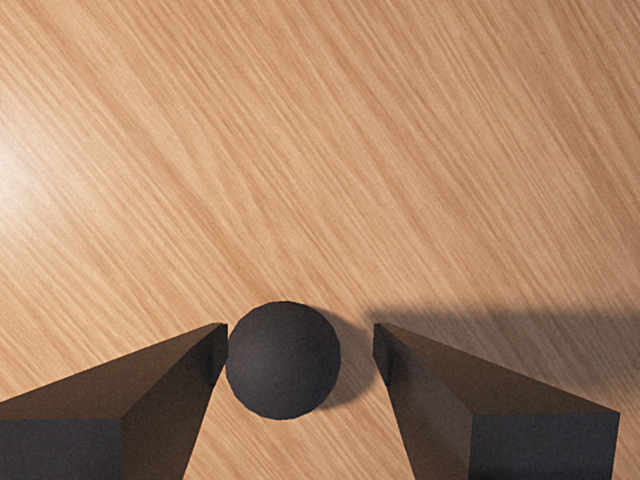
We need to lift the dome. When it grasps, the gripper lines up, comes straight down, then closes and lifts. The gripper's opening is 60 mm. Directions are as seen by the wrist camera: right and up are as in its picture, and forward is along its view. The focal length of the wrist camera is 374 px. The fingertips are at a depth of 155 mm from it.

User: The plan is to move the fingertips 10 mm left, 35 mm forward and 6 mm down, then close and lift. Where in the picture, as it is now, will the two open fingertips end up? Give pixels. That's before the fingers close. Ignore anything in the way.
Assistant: (226, 332) and (344, 332)

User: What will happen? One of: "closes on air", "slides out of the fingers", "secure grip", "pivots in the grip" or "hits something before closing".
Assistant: slides out of the fingers

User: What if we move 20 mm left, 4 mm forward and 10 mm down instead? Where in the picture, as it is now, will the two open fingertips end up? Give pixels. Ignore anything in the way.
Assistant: (182, 361) and (324, 360)

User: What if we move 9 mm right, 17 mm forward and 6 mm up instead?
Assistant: (256, 316) and (386, 316)

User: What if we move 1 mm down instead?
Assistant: (228, 343) and (372, 342)

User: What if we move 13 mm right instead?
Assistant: (260, 339) and (404, 339)

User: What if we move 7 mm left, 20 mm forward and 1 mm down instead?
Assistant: (223, 330) and (351, 330)

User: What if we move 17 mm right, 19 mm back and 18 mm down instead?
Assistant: (262, 403) and (425, 402)
